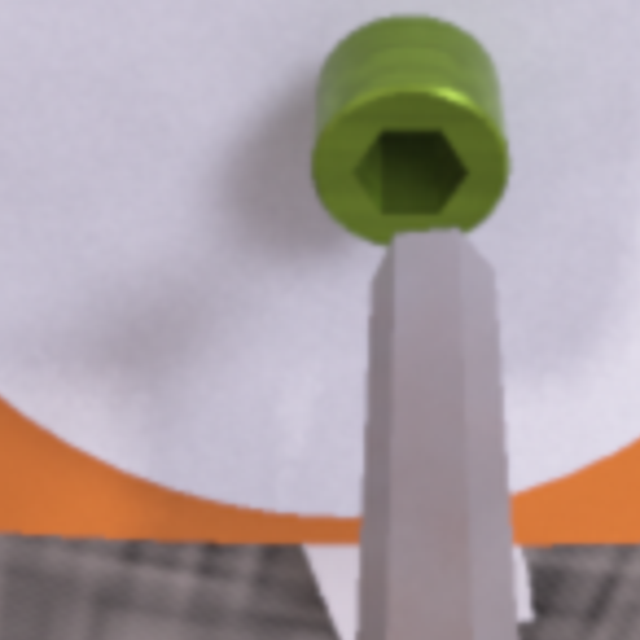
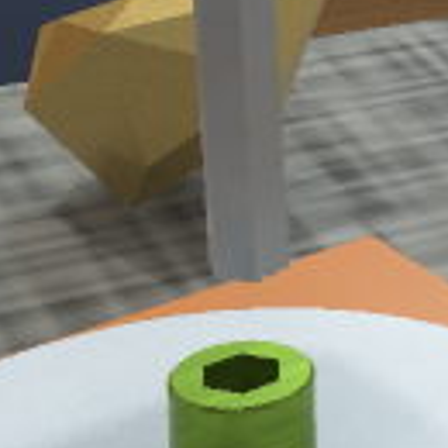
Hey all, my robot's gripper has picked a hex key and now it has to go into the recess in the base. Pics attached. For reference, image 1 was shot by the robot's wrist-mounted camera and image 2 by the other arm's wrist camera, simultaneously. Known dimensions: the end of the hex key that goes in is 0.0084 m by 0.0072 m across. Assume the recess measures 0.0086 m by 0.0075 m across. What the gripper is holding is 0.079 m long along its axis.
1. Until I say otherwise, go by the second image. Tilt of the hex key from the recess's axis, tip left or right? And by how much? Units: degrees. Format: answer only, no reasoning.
1° right

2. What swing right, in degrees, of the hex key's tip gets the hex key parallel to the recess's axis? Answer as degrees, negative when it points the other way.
-1
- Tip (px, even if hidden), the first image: x=432, y=271
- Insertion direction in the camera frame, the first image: [0.02, -0.43, 0.90]
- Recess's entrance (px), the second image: x=241, y=373
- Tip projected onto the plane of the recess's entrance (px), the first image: x=428, y=173
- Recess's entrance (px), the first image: x=410, y=172

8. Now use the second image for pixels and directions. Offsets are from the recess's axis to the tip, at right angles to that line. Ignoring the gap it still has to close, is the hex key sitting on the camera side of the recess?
No

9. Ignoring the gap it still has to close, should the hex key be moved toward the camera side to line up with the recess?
Yes

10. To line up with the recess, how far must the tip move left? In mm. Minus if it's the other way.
1.1

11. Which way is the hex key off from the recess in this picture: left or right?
right
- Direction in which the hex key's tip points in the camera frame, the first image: [0.04, -0.41, 0.91]
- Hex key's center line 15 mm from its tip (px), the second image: x=241, y=134
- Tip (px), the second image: x=249, y=267
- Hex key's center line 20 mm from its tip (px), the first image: x=435, y=473

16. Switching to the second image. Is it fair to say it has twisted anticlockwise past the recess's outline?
Yes

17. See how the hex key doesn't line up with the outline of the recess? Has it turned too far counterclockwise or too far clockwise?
counterclockwise
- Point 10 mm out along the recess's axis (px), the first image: x=413, y=253
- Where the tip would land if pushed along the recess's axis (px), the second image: x=252, y=369
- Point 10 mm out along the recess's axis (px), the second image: x=238, y=288
